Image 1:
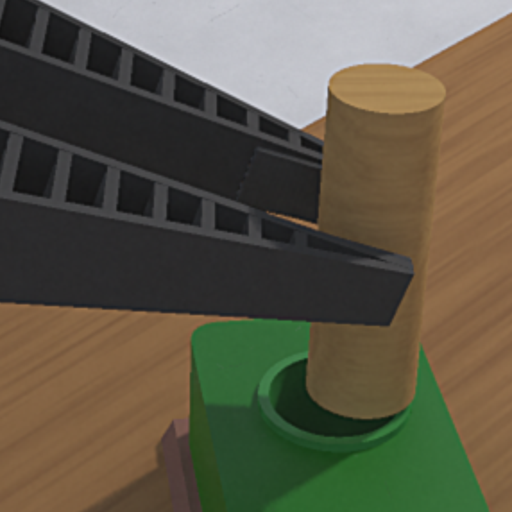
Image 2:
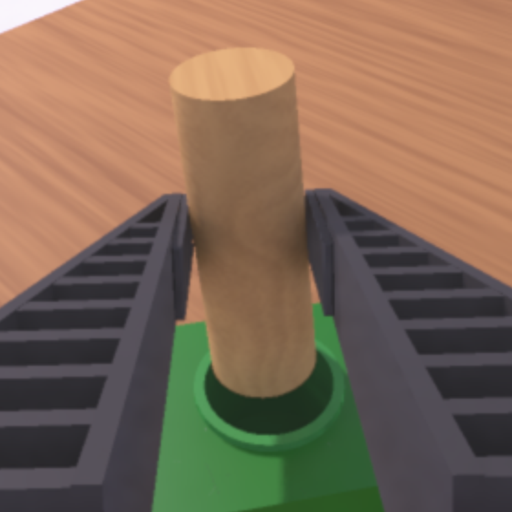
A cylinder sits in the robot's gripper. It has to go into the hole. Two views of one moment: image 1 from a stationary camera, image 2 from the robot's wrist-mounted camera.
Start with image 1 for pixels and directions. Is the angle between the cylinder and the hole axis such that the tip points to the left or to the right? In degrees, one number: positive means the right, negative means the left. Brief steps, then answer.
Tip at [360, 385]
50 mm back along its center line: [377, 198]
If it were straight, that would be at [373, 202]
The difference has a component of 3.2 px to the right
At about 4.46 px/mm, that's 3.2 / 4.46 = 0.7 mm
Its back end leans asin(0.7 / 50) = 1° that way, so its tip points to the left
Answer: -1
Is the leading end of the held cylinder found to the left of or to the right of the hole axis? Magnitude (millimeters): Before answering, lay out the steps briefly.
Tip at [360, 385], hole at [335, 394]
Gap along the axis ≈ 2.1 mm
Pushed straight in, it lands at [360, 392]
Its miss has a component of 24.7 px to the right
Scale that way ≈ 4.24 px/mm
Offset = 24.7 / 4.24 = 5.8 mm
Answer: 5.8 mm right
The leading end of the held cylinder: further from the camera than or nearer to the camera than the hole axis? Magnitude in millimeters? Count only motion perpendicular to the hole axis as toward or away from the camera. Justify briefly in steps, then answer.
Image 1: tip at [360, 385], hole at [335, 394]
Image 2: tip at [263, 356], hole at [268, 380]
Let g be the gap along the axis, d the offset away from image 1's camera, and s the offset to the right in image 1
s ≈ 5.8 mm
In image 1 it looks 2.5 mm out along the axis: 0.8 g + 0.6 d - 0.01 s = 2.5
In image 2 it looks -0.8 mm across the axis (right is positive): -1.0 d + 0.09 s = -0.8
Solving: g = 2.2 mm, d = 1.3 mm
Answer: 1.3 mm further
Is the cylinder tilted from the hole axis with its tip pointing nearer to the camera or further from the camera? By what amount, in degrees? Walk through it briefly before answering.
Tip at [360, 385]
50 mm back along its center line: [377, 198]
If it were straight, that would be at [373, 202]
The difference has a component of 4.4 px further from the camera
At about 2.29 px/mm, that's 4.4 / 2.29 = 1.9 mm
Its back end leans asin(1.9 / 50) = 2° that way, so its tip points nearer to the camera
Answer: 2 degrees nearer
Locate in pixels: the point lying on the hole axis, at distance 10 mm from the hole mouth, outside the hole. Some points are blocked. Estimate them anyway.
[337, 359]
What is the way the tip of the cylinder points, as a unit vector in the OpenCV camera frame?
[-0.07, 0.92, 0.39]
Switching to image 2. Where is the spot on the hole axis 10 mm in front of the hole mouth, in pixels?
[266, 350]
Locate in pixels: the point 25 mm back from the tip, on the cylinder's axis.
[254, 276]
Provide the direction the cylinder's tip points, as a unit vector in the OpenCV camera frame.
[0.11, 0.90, 0.43]
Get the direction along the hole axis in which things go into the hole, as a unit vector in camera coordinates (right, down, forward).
[0.07, 0.89, 0.44]
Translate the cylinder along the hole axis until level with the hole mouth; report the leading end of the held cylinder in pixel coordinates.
[264, 362]
